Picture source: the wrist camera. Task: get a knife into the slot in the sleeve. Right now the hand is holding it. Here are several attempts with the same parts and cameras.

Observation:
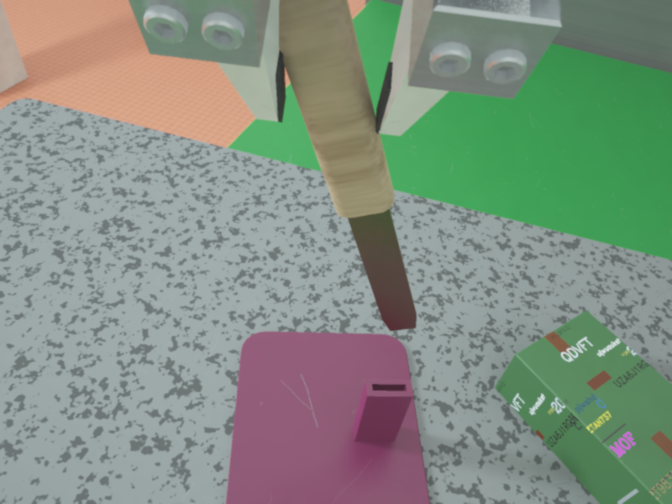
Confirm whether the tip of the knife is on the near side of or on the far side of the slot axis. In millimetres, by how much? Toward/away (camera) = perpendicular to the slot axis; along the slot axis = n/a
far side, 6.7 mm
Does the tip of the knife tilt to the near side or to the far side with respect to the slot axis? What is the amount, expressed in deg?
far side, 7°
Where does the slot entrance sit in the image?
(389, 387)

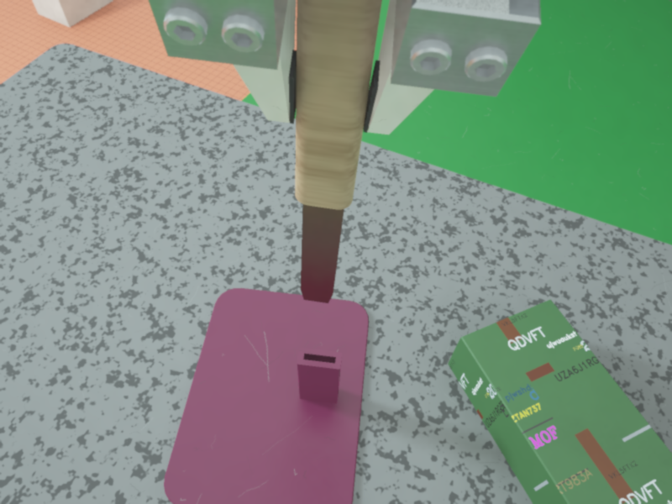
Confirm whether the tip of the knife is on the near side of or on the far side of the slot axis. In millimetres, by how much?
far side, 8.9 mm
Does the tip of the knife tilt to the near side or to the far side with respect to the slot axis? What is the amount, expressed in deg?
far side, 1°
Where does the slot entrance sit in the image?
(319, 358)

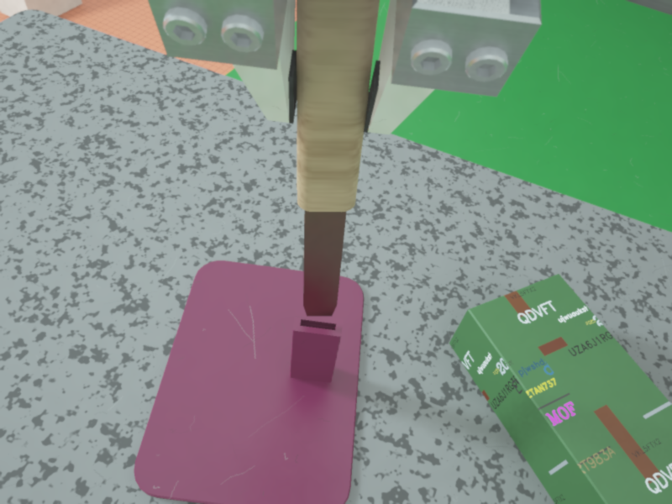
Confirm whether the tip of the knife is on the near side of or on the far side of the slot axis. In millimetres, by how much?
far side, 1.7 mm
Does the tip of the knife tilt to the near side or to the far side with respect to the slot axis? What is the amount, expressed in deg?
0°
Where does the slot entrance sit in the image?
(318, 324)
